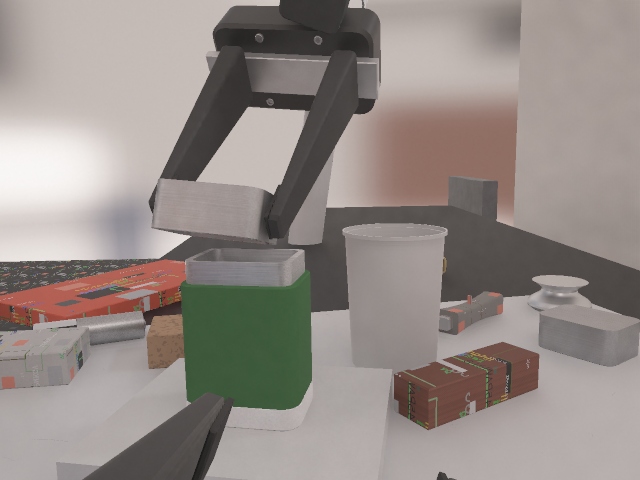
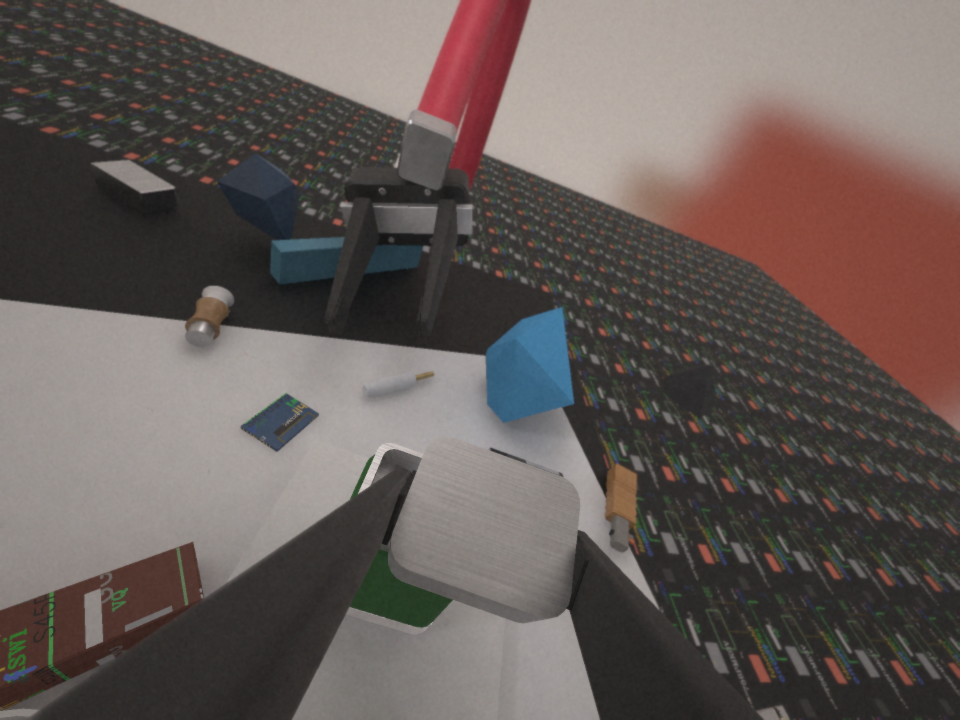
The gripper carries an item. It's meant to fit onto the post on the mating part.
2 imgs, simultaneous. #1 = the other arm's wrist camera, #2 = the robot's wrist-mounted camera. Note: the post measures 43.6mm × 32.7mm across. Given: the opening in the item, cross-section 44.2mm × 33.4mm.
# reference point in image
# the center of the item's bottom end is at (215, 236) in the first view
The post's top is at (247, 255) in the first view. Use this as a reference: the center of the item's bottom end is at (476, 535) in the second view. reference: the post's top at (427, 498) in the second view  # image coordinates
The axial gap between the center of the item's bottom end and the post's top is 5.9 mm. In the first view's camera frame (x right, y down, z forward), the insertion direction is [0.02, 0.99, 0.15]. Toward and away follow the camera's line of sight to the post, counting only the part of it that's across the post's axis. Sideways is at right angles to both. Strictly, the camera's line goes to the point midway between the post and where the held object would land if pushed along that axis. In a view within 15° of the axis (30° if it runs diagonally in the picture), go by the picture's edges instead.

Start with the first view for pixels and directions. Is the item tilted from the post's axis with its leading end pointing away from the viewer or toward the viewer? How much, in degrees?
10.9° toward

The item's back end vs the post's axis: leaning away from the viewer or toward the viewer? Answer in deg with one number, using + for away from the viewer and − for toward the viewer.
10.9

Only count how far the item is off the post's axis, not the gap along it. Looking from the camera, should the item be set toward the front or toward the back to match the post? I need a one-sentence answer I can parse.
It should be set toward the front.

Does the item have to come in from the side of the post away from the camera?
Yes

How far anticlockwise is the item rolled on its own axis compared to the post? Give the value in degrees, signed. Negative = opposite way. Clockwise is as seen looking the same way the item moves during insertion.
-3.2

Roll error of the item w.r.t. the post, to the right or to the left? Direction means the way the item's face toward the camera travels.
left

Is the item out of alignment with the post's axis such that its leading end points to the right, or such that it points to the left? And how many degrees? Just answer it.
9.8° left

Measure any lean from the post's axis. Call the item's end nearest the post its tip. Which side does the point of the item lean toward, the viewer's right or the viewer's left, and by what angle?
The viewer's left, 9.8°
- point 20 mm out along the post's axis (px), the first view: (245, 206)
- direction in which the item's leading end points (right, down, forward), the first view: [-0.12, 0.99, -0.06]
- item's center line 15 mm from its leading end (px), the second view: (488, 523)
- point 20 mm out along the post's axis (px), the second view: (445, 465)
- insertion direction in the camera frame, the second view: [-0.35, 0.71, 0.61]
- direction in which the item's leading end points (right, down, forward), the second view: [-0.22, 0.58, 0.78]
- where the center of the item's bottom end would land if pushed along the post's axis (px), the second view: (470, 543)
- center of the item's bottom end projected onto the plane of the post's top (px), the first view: (216, 250)
